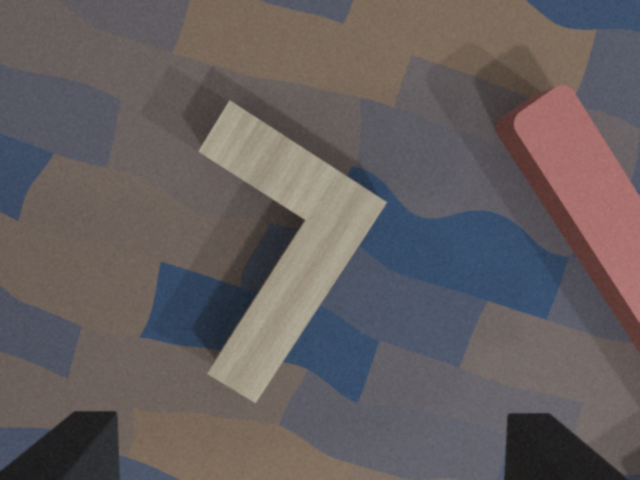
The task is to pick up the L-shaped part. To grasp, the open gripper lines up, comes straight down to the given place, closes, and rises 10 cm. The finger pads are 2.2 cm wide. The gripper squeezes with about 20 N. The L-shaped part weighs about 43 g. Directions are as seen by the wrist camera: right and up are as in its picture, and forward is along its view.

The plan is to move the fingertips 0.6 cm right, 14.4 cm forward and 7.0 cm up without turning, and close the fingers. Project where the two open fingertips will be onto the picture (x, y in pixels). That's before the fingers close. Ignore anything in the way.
[253, 172] and [409, 173]

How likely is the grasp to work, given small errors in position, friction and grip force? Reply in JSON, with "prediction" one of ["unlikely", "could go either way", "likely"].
{"prediction": "unlikely"}

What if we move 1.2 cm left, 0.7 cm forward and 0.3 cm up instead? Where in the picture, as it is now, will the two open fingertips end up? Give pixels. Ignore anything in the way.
[66, 439] and [427, 440]

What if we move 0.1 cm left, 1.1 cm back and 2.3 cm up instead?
[87, 353] and [521, 355]

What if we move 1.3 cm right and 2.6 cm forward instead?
[217, 422] and [522, 424]

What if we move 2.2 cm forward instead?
[155, 429] and [471, 430]

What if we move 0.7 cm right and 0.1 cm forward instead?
[162, 468] and [542, 469]

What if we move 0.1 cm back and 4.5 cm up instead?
[118, 215] and [505, 218]
